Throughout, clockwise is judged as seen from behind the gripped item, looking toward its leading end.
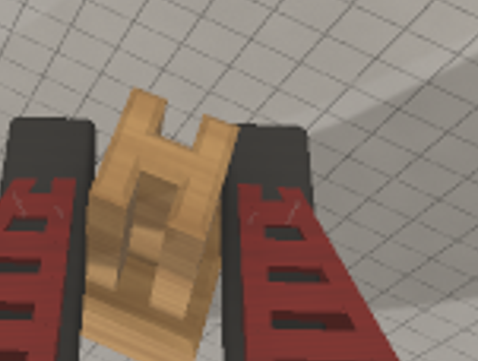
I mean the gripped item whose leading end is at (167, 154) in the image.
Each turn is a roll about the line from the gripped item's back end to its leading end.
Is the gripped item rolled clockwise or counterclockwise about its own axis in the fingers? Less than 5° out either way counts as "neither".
Counterclockwise
